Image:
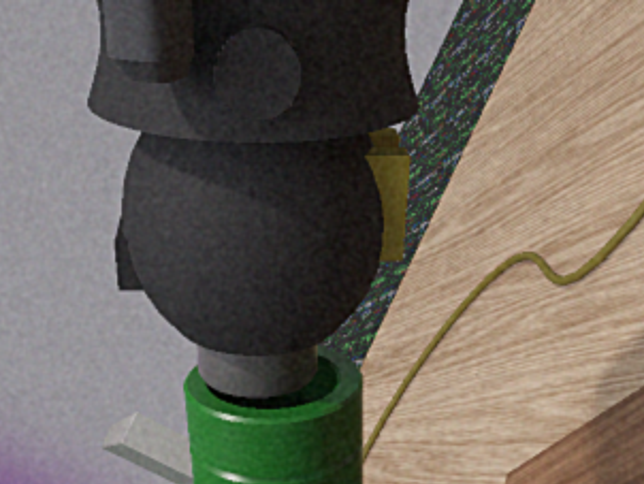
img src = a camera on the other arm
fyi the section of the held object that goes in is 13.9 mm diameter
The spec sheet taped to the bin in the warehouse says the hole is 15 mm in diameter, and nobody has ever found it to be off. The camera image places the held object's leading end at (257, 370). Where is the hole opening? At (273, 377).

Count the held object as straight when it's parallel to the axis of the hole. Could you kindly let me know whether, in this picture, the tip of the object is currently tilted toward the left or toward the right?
The tip is tilted toward the left.

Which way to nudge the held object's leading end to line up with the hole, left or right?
right

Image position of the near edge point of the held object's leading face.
(258, 397)

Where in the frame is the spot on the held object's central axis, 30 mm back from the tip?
(254, 100)

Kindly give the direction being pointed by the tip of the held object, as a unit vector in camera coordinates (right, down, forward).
[-0.02, 0.83, 0.56]

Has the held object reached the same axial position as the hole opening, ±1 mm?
yes

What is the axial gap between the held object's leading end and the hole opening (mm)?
0.4 mm

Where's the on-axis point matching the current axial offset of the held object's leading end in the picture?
(273, 374)

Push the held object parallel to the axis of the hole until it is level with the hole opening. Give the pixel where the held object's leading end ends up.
(257, 374)

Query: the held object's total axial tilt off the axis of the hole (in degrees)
2.5°
